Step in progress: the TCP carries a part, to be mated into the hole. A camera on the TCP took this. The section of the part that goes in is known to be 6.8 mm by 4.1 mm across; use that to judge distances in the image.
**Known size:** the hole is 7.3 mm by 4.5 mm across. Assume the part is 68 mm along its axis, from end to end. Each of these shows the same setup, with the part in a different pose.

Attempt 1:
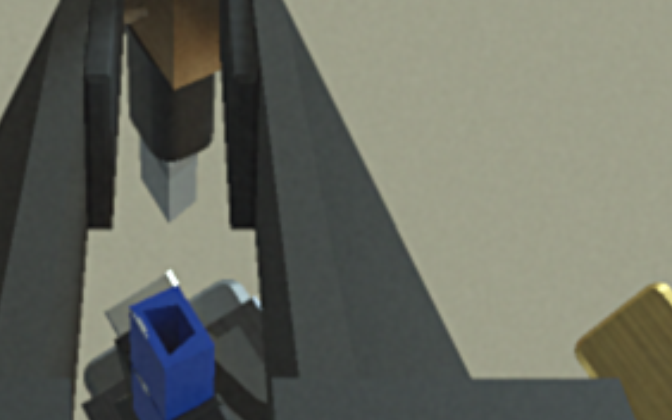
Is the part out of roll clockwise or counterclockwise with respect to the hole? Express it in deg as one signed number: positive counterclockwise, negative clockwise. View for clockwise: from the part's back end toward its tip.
0.0
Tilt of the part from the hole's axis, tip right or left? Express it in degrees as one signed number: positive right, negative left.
-0.2
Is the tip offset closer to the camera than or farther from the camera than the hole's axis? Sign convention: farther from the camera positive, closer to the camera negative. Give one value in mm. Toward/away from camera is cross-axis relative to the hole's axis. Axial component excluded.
0
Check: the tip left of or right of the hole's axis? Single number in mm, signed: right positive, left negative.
0

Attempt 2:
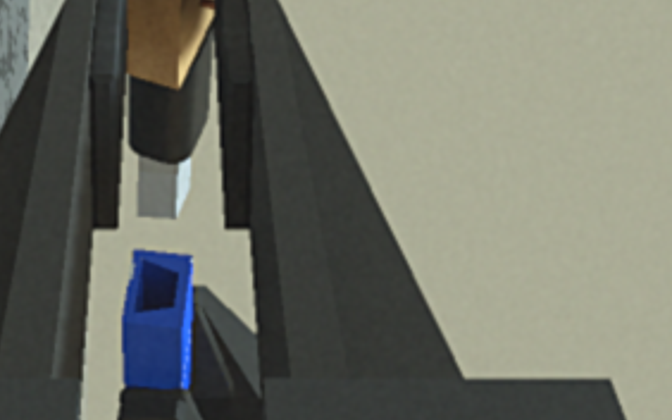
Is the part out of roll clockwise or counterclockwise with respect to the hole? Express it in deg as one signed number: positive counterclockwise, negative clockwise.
-12.9
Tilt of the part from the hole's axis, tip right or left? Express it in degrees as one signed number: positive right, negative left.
-1.3
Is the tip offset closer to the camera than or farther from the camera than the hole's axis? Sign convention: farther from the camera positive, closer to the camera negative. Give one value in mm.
5
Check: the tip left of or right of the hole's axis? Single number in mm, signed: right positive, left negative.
1

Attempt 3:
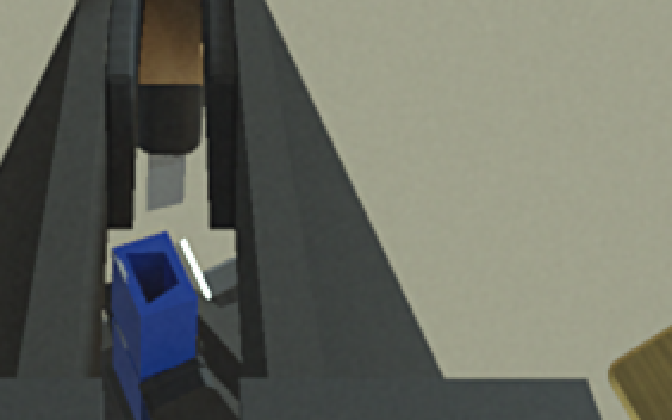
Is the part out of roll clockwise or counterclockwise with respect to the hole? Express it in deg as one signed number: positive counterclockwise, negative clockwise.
-21.3
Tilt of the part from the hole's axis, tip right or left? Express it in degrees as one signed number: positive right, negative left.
-0.2
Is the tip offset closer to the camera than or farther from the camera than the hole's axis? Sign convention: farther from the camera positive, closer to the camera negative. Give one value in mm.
4
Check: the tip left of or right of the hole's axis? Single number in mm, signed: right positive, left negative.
1

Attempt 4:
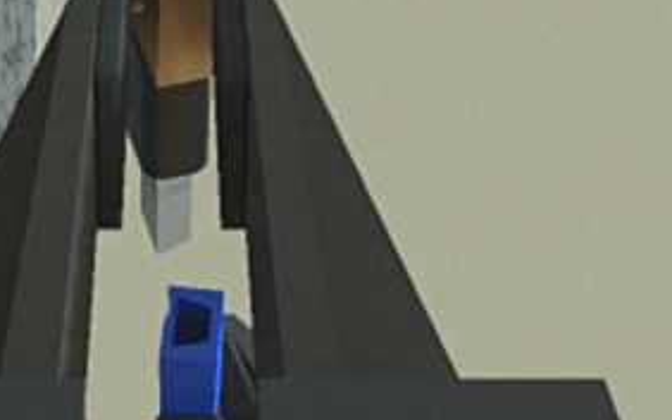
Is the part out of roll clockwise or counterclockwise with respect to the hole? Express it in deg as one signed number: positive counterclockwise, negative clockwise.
22.6
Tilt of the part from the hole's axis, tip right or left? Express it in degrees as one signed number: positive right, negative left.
-0.5
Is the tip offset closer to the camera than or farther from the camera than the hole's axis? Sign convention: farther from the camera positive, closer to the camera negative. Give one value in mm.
-2
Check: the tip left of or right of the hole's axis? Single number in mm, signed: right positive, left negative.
-3

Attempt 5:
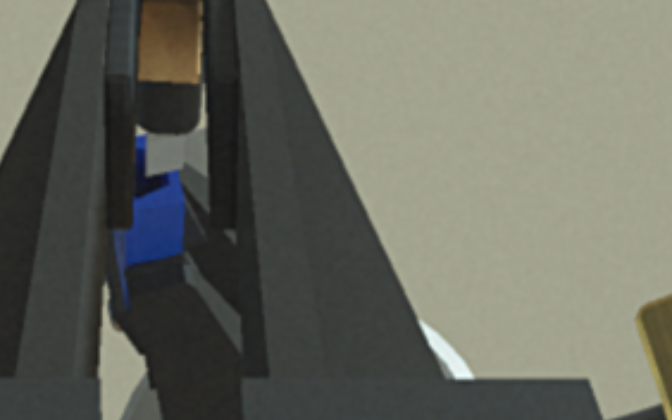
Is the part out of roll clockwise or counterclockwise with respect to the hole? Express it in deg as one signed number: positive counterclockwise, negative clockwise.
-14.0
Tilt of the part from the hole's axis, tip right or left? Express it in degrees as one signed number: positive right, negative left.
0.1
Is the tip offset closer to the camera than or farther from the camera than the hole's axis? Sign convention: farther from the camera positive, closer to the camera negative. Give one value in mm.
-2
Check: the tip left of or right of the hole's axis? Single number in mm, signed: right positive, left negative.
2

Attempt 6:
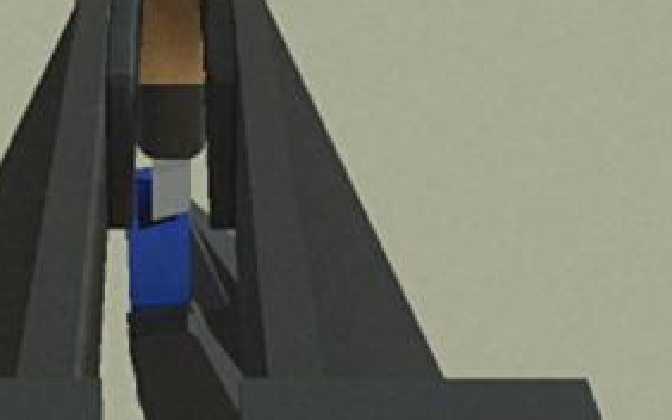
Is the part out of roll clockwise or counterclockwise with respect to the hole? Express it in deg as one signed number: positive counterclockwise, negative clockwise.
-2.4
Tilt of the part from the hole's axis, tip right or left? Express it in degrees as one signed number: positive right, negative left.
0.0
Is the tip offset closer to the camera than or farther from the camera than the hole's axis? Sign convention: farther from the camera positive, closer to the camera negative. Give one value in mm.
-1
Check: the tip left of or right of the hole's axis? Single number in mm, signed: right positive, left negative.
2
